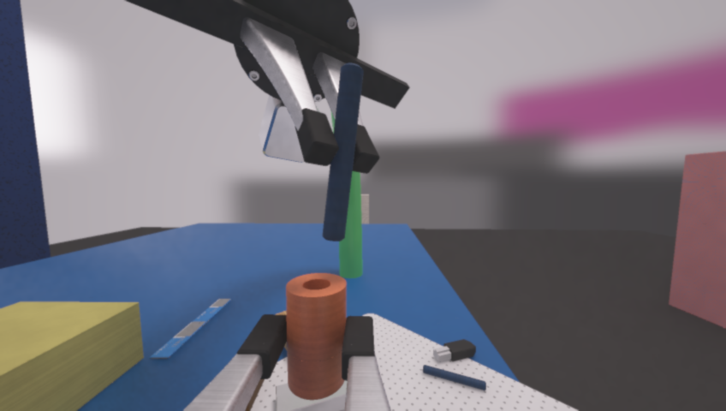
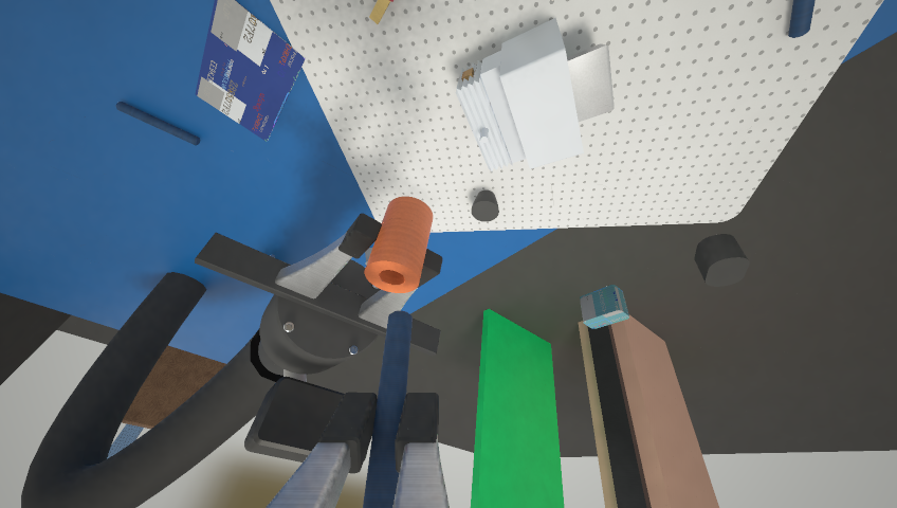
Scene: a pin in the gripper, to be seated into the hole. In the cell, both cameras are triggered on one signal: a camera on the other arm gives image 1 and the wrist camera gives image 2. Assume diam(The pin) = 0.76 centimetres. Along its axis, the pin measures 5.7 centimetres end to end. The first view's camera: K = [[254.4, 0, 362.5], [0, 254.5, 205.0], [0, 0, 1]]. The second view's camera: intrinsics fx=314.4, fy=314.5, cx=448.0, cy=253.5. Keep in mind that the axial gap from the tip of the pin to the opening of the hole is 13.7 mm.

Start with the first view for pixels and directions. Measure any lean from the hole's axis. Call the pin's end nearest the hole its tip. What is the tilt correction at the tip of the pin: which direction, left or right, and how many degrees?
Right, 6°
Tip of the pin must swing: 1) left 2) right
2
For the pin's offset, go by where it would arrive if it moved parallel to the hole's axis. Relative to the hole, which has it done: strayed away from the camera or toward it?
away
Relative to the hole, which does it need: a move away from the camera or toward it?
toward
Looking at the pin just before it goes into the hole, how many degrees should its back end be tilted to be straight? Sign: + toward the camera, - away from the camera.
+2°
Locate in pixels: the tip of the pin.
[333, 239]
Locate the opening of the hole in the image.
[316, 283]
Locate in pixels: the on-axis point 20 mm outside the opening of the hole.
[316, 222]
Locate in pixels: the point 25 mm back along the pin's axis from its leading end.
[341, 164]
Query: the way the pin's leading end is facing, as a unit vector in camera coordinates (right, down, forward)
[-0.11, 0.99, 0.04]
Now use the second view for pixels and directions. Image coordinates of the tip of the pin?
[400, 314]
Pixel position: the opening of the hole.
[391, 278]
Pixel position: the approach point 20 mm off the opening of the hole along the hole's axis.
[376, 331]
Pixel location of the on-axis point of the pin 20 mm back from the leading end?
[393, 380]
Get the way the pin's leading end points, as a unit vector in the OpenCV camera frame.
[0.00, -0.78, 0.62]
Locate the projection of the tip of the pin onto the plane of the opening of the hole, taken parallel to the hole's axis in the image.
[409, 279]
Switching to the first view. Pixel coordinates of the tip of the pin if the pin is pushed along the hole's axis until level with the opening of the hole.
[333, 279]
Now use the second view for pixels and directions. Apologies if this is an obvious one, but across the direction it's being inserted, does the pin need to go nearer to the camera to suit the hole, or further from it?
further
